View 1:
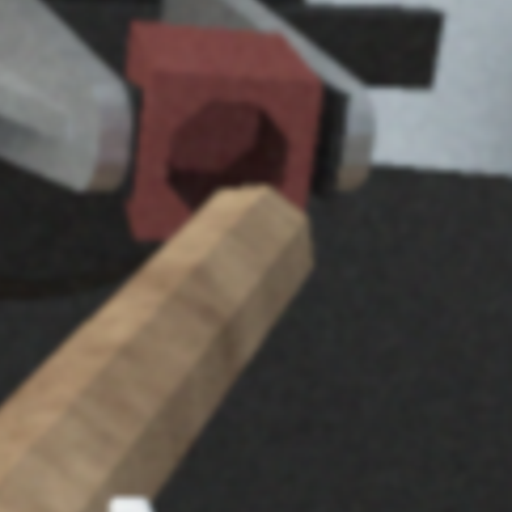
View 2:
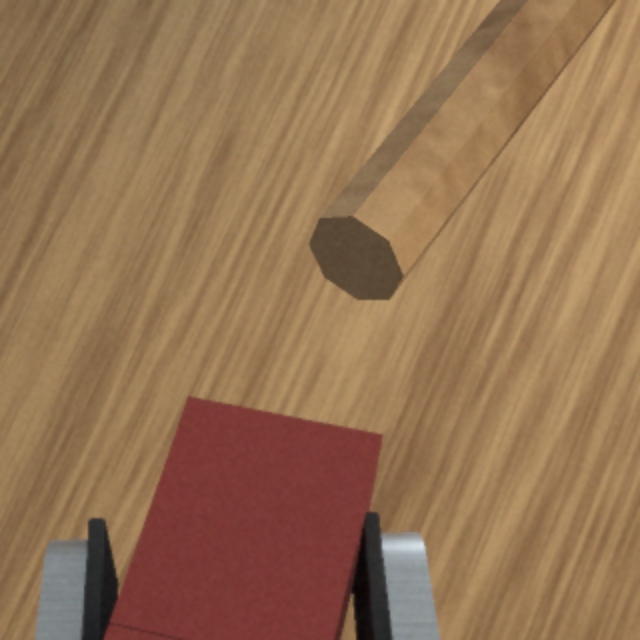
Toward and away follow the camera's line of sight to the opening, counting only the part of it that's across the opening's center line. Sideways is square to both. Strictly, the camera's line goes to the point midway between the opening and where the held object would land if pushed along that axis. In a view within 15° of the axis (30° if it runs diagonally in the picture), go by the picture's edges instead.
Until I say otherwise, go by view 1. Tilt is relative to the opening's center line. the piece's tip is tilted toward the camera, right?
no
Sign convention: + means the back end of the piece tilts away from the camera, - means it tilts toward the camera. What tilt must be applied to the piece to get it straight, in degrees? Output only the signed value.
+11
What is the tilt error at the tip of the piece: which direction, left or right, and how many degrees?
Right, 15°
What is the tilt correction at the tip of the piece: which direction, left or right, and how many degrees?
Left, 15°
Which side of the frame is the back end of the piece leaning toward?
Left
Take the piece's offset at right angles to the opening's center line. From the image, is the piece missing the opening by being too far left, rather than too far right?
Yes
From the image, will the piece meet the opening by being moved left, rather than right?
No
